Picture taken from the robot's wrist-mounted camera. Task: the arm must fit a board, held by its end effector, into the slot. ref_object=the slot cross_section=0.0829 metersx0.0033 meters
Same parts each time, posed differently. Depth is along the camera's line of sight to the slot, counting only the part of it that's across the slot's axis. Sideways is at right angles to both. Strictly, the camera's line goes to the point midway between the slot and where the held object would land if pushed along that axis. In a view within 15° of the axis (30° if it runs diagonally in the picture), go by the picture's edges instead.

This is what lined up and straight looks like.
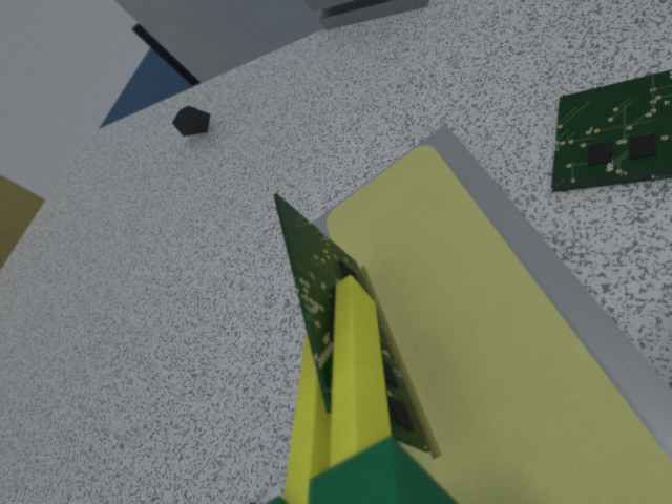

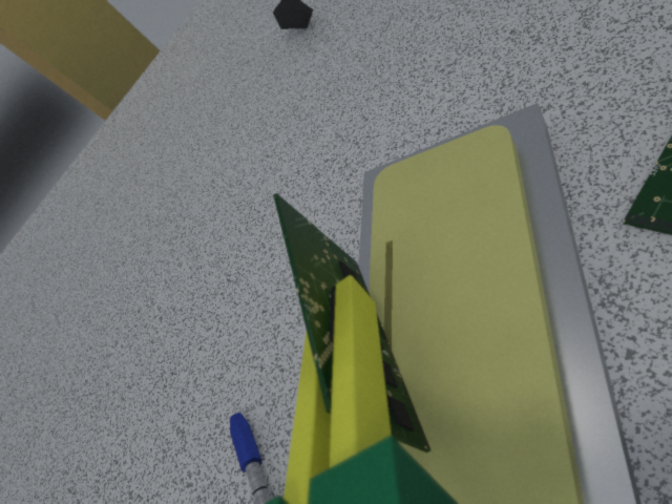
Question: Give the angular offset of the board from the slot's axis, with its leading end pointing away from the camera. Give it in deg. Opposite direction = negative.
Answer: 0

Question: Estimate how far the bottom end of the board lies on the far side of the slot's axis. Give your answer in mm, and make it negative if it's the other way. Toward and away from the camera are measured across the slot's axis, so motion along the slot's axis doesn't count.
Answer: -2.2

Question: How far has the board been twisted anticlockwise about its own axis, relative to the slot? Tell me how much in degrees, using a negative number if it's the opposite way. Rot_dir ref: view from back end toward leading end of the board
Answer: 23
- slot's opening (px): (387, 334)
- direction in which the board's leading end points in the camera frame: [0.57, 0.48, 0.67]

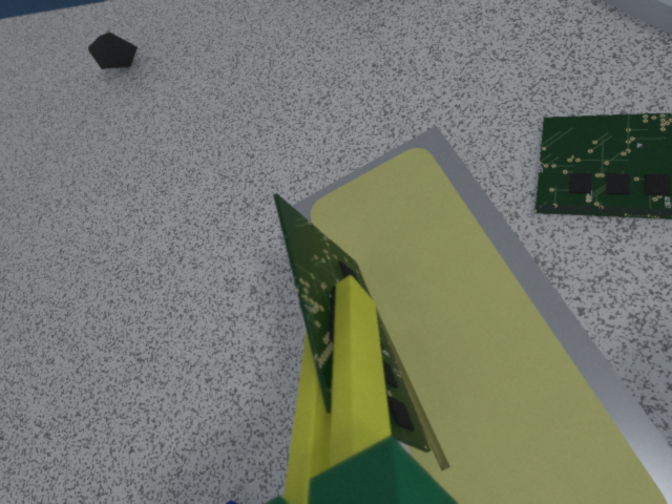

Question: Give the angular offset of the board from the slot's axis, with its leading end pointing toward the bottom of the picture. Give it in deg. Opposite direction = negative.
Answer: 8

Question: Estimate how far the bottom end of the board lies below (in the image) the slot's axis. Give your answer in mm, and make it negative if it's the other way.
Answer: -3.3

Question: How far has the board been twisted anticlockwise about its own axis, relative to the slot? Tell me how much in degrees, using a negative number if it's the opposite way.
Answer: 0
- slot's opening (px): (394, 357)
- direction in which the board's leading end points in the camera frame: [0.57, 0.48, 0.67]

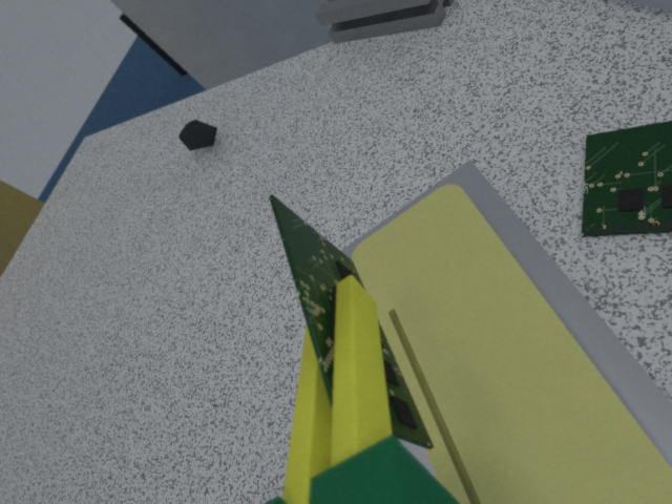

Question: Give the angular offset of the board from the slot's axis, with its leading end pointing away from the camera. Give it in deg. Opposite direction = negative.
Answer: 0

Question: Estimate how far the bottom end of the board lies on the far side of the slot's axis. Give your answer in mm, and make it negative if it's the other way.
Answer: 14.6

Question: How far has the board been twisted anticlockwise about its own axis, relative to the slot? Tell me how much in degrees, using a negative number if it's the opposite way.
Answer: 1
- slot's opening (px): (429, 397)
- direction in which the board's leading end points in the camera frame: [0.56, 0.45, 0.69]

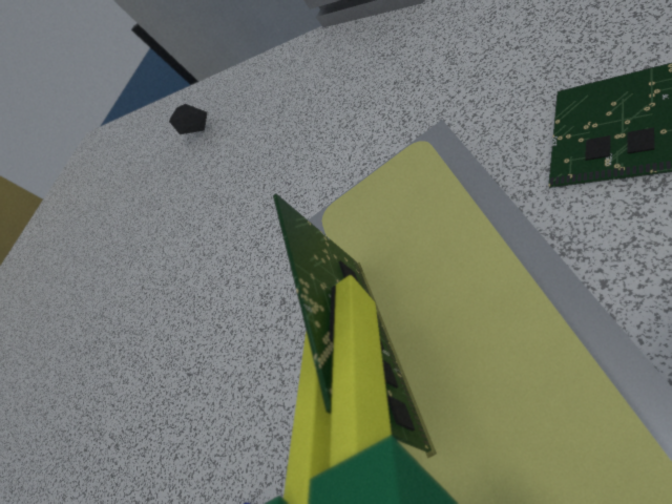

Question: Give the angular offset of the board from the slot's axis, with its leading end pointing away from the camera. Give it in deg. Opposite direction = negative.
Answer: 0

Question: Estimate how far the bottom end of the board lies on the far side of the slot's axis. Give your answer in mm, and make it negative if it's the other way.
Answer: 0.0

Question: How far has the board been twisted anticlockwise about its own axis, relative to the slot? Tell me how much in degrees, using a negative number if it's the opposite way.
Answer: 0
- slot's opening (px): (387, 343)
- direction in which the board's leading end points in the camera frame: [0.57, 0.47, 0.67]
